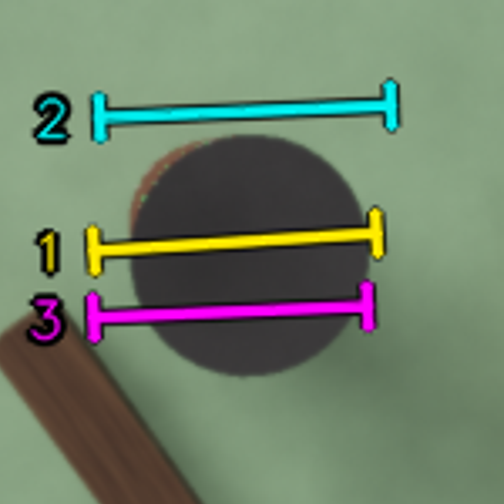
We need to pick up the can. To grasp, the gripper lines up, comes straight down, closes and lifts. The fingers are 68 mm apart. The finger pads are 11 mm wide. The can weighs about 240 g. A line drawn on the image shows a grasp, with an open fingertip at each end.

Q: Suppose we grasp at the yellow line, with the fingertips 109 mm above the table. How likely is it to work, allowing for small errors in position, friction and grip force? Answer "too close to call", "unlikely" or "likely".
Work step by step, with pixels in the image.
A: Open fingertips: (94, 251) and (376, 233)
Way in: clear.
The fingers overlap it by 25 mm from their tips.
Width at the pads: 52 mm
Once gripped, the pads press on it head-on.
Weight: about 240 g
Center of mass: (224, 236), 2 mm horizontally from the middle of where it's gripped
The pads can hold that.
Answer: likely
